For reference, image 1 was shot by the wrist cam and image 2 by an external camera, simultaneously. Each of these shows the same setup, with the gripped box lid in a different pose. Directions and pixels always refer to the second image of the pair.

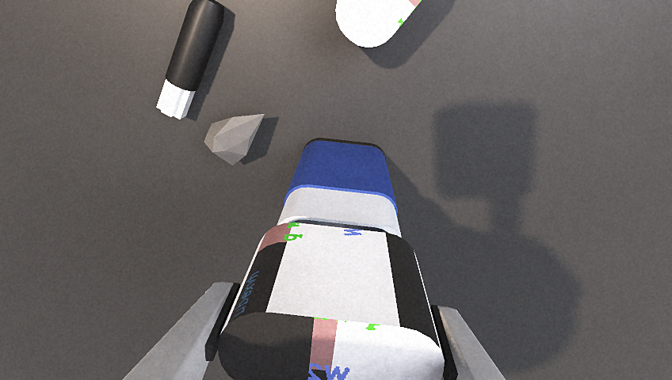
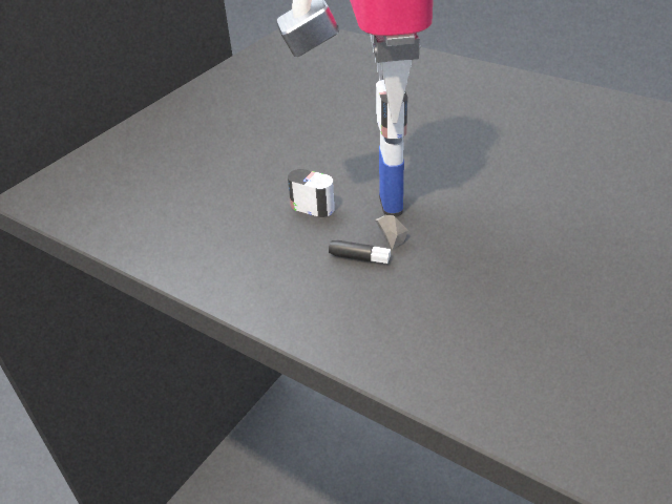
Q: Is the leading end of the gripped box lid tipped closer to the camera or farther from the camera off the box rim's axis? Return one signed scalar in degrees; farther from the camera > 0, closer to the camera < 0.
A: 0
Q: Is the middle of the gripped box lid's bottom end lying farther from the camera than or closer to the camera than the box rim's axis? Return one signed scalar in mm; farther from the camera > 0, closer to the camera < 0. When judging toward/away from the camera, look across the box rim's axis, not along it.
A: 0.0
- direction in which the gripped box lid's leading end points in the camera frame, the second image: [0.05, 0.76, 0.65]

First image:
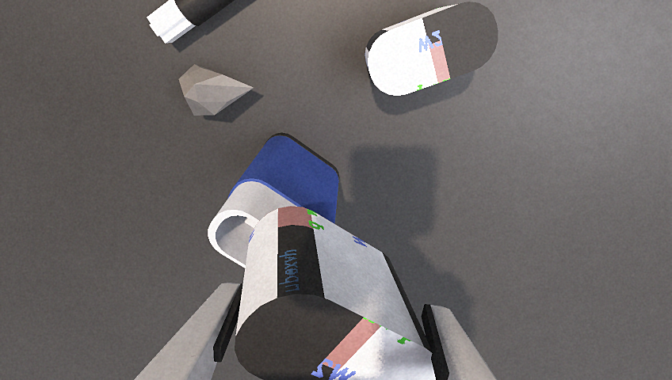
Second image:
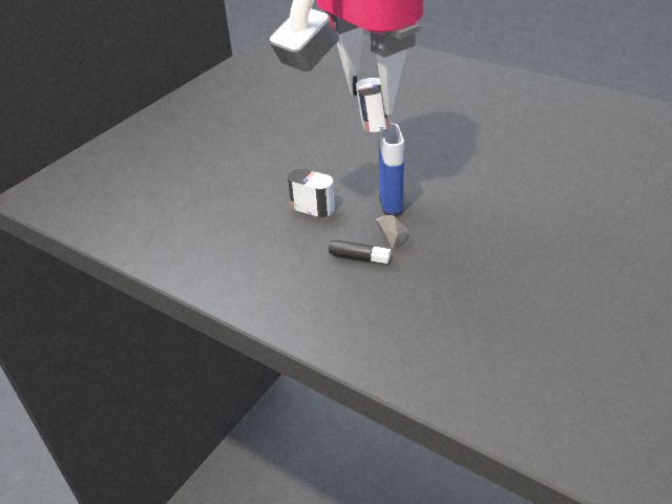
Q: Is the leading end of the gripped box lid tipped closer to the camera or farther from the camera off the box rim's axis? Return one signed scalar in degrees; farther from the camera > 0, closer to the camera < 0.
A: -8
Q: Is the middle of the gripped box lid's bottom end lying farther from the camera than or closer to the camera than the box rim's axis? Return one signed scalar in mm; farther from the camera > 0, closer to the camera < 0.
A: 10.3
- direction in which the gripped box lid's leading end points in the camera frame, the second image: [0.17, 0.83, 0.53]

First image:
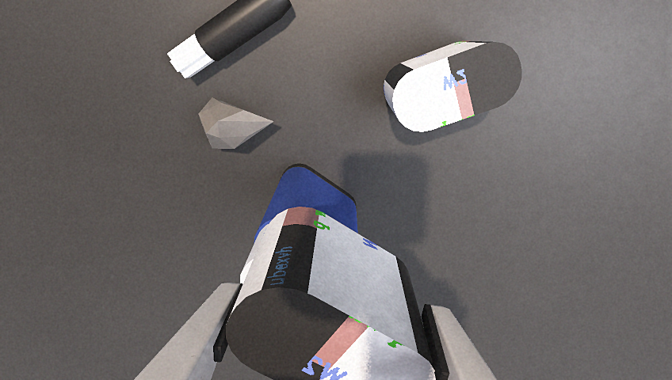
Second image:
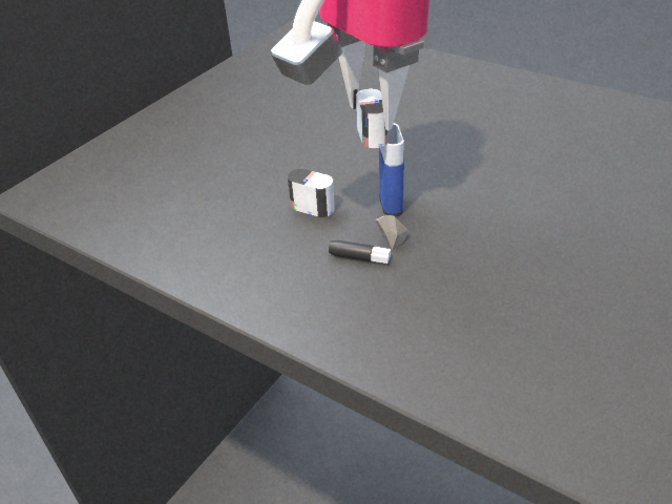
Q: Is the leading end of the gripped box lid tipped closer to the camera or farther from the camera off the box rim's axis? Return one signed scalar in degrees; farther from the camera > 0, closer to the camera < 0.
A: 0
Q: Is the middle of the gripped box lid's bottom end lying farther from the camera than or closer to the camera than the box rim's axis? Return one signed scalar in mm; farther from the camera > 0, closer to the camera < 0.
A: -2.0
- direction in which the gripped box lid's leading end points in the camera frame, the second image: [0.05, 0.76, 0.65]

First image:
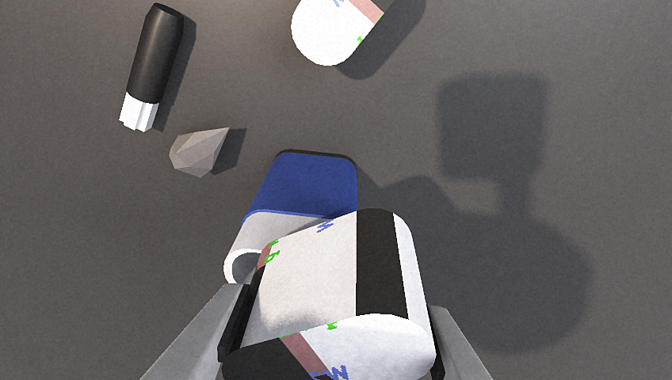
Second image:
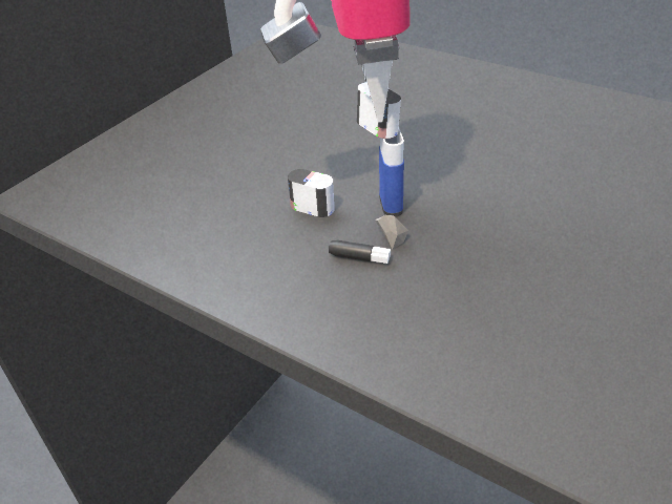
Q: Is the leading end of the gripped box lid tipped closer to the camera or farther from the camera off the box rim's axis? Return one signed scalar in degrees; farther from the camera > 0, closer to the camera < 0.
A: -1
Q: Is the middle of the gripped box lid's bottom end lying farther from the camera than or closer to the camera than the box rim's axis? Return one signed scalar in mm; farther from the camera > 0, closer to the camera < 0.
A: 10.5
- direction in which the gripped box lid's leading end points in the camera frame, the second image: [-0.02, 0.76, 0.65]

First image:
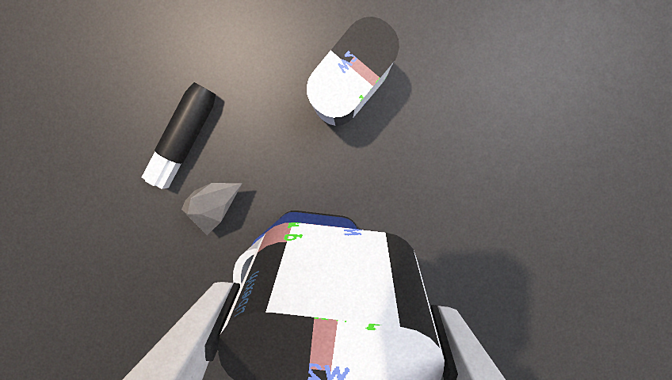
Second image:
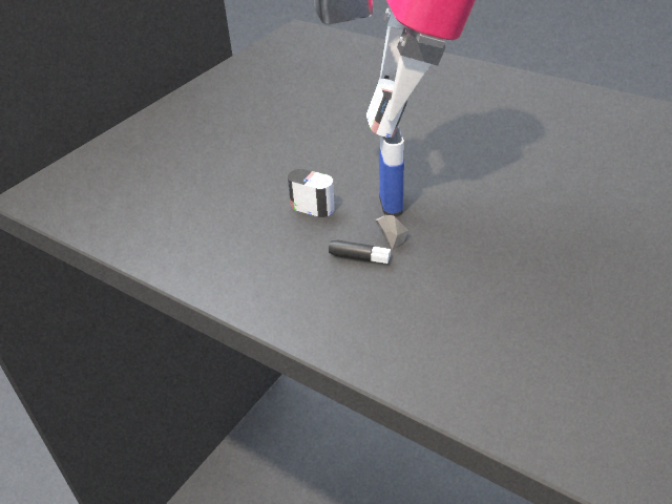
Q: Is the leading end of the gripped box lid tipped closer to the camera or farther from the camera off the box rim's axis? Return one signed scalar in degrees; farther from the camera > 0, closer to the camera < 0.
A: -5
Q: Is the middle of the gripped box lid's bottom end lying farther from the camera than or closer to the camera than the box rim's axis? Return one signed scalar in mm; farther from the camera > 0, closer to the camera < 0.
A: 9.2
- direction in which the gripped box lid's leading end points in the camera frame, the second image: [-0.30, 0.76, 0.58]

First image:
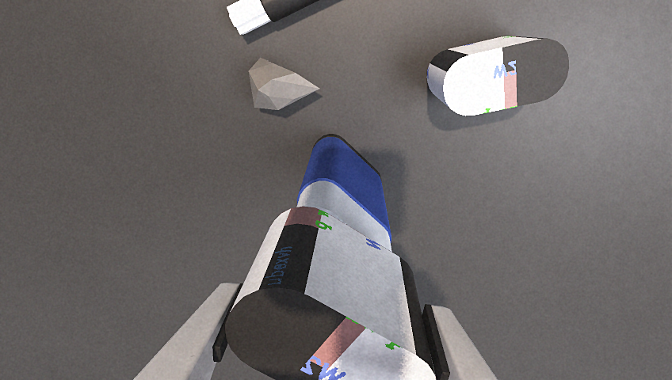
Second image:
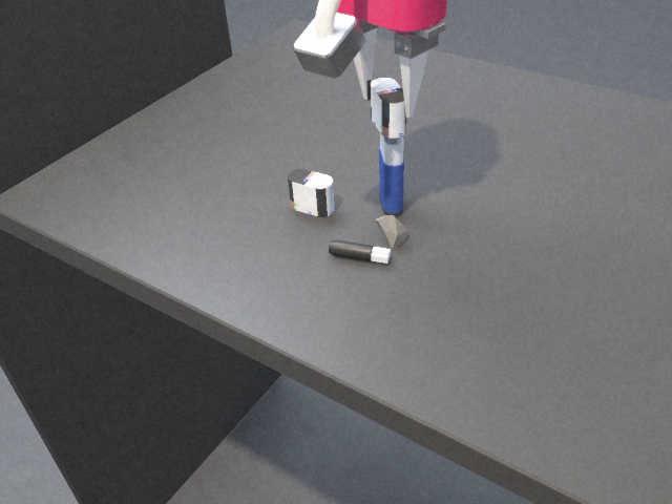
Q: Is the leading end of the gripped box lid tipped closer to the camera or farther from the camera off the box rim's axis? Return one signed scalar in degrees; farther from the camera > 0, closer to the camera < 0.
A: 2
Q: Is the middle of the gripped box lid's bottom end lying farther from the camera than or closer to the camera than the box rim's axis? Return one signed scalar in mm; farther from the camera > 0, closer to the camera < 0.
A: -4.7
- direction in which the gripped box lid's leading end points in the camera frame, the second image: [0.04, 0.74, 0.67]
